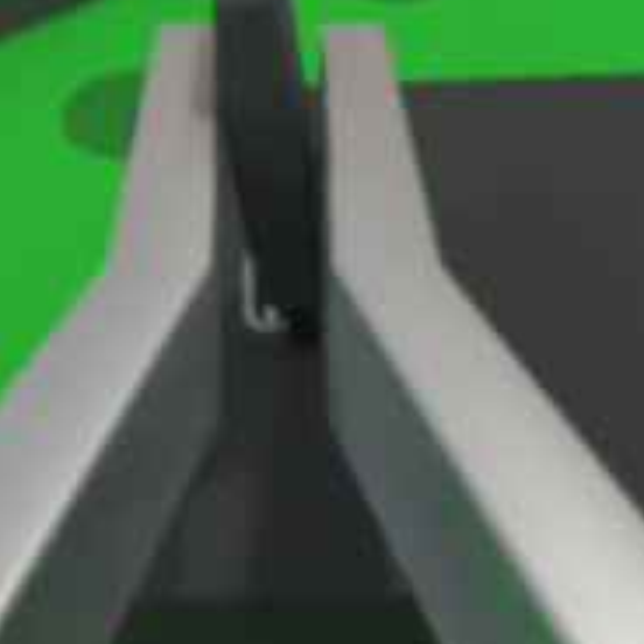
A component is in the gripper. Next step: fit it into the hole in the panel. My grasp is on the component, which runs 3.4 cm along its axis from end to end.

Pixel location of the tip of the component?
[304, 313]
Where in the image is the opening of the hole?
[269, 287]
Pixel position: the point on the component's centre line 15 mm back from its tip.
[278, 170]
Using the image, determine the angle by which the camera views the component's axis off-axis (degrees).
45.0°
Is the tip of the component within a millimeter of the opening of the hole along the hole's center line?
yes
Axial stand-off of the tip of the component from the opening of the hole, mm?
0.3 mm
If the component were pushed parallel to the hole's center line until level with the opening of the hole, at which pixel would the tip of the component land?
[304, 315]
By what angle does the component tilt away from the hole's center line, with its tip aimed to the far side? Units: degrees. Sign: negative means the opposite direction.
0.0
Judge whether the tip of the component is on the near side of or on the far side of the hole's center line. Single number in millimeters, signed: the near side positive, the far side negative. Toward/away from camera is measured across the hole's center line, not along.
3.3
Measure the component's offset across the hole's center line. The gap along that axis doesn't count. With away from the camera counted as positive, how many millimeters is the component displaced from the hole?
-3.3 mm
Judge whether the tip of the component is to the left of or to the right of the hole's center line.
right
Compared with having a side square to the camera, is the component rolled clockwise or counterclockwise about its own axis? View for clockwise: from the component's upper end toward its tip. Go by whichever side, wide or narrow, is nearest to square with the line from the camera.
clockwise
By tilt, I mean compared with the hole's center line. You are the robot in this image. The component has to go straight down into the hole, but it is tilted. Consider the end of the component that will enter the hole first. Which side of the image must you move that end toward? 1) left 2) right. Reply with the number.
1
